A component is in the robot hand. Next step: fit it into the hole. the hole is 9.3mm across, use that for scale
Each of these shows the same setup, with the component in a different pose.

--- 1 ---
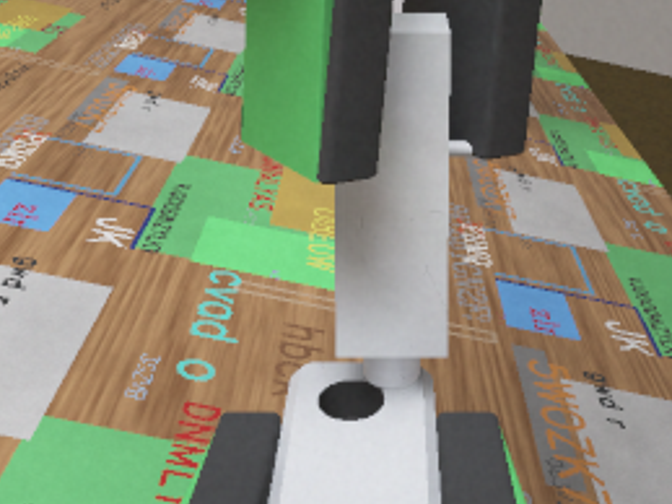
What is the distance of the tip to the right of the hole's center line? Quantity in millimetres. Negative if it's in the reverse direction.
5.7

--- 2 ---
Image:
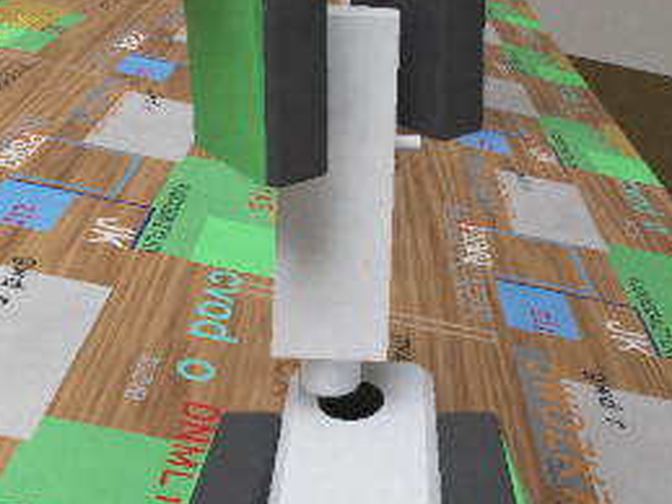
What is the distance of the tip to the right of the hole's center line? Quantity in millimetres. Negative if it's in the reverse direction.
-2.8

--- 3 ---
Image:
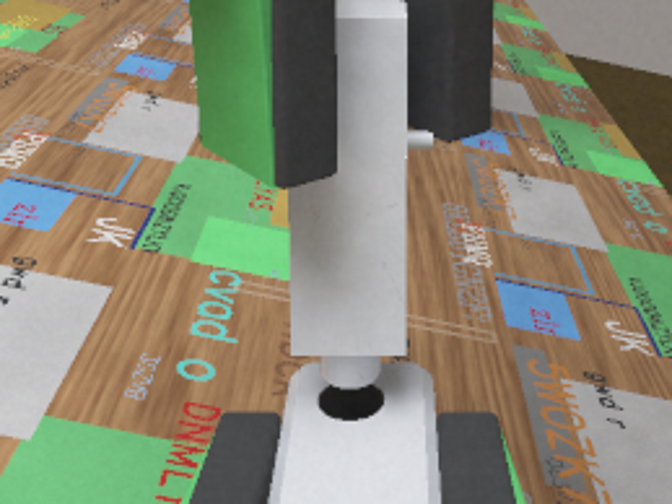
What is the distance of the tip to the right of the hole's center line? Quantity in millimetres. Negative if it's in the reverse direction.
0.0

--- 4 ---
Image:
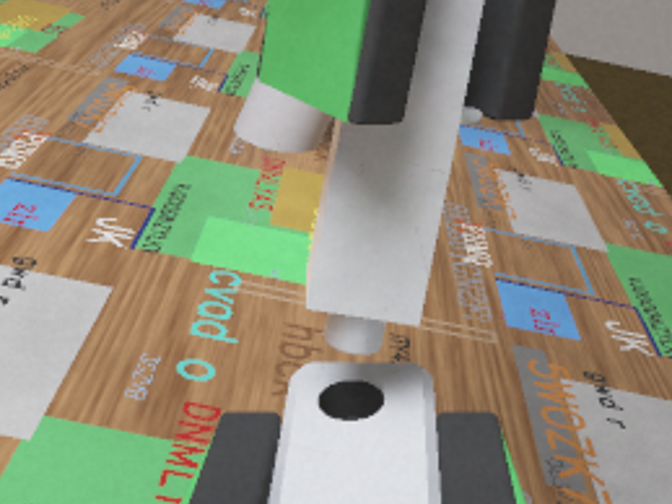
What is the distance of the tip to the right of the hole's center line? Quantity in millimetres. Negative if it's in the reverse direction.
0.3

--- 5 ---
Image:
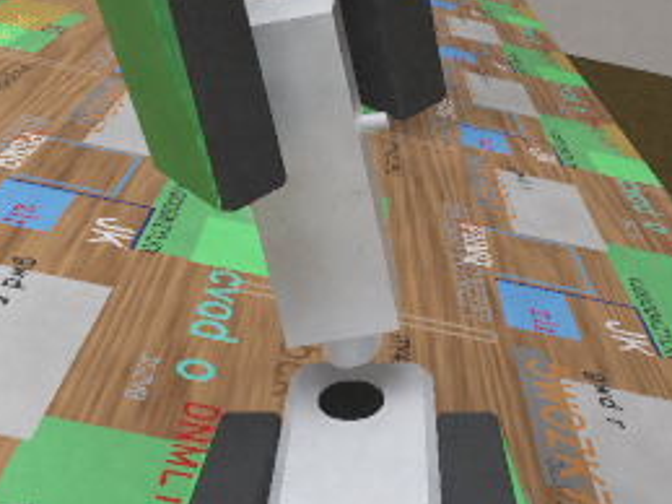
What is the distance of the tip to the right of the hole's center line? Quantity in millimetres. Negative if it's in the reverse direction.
0.3
